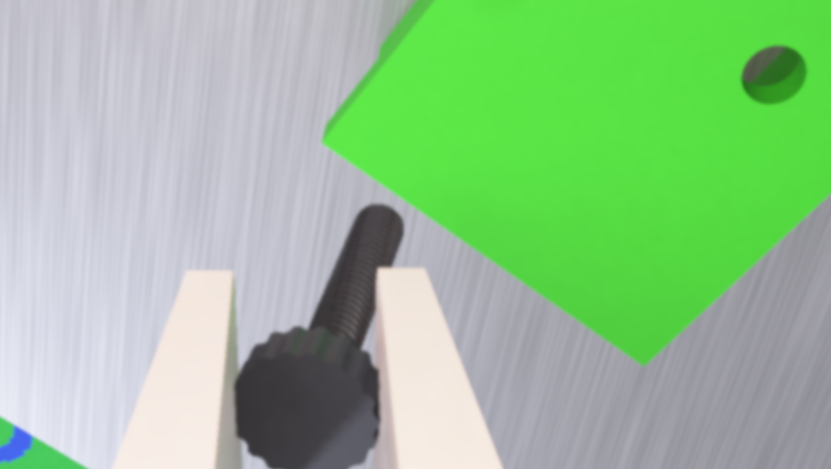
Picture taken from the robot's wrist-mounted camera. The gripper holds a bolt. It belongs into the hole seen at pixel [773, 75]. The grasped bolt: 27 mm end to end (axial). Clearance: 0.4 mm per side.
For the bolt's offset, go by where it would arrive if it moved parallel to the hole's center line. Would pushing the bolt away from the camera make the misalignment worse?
Yes
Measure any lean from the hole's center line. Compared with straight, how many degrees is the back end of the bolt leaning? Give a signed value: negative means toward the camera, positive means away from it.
-3°
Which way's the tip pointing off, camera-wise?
Away from the camera.
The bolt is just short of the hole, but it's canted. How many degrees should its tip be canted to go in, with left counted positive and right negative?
+6°
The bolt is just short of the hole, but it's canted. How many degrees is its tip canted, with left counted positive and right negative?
-6°
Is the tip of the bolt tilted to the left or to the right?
The tip is tilted to the right.
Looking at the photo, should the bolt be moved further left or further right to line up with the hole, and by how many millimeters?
Further right, 30 mm
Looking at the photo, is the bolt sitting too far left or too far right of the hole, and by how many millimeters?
Too far left, 30 mm
